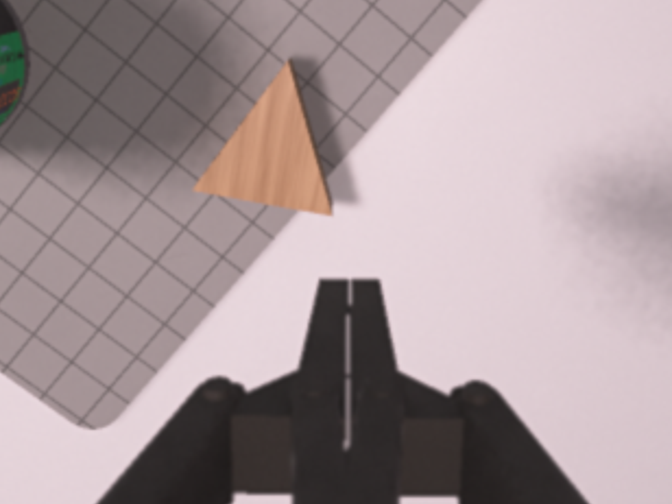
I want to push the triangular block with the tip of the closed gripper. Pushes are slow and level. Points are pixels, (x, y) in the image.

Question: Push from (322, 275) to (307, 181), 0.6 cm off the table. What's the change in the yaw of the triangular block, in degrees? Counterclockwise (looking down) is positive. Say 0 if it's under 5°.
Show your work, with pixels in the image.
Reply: In the image, it goes mostly up.
The center of mass is at (272, 152).
The push's line passes right of the center of mass.
Pushing up, right of the center of mass, turns it counterclockwise.
Answer: 19
